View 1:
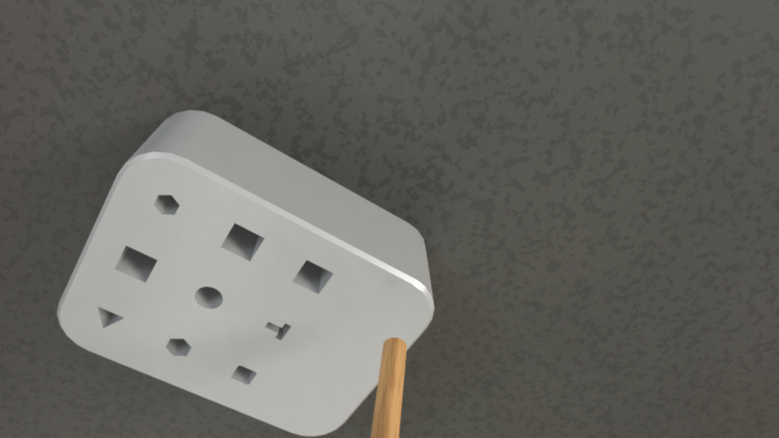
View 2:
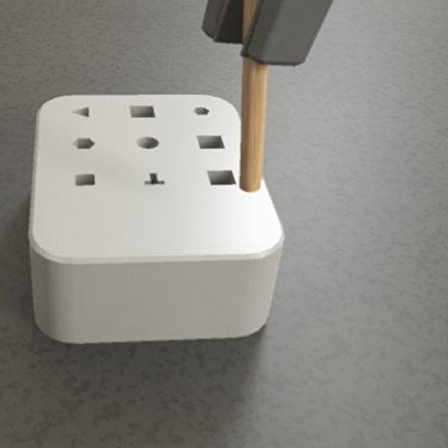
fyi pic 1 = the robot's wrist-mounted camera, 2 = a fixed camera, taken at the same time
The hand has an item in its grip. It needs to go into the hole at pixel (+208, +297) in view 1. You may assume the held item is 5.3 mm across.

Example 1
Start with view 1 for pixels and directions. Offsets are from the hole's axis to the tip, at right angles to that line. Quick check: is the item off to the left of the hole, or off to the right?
It's off to the right.

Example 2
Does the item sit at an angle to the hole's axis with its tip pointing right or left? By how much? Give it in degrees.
6° right

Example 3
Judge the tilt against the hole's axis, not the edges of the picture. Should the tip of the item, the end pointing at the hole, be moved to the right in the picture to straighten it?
No

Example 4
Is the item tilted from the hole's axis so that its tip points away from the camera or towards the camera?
Towards

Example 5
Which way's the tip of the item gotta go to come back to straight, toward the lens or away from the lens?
Away
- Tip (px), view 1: (395, 345)
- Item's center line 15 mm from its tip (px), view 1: (389, 397)
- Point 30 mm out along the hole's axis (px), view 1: (169, 393)
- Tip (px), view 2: (249, 188)
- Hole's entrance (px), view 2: (147, 142)
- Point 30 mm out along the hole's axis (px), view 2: (152, 44)
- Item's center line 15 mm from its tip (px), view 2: (252, 130)
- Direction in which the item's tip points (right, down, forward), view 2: [0.05, 0.84, 0.53]
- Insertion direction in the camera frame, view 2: [-0.04, 0.80, 0.59]
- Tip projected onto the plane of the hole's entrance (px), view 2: (243, 227)
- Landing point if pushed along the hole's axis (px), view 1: (393, 311)

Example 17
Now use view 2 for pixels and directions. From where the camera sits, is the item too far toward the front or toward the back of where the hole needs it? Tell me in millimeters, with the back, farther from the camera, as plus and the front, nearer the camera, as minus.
-35 mm

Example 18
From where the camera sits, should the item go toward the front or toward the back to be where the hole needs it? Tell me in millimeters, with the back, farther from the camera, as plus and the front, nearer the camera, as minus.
+35 mm
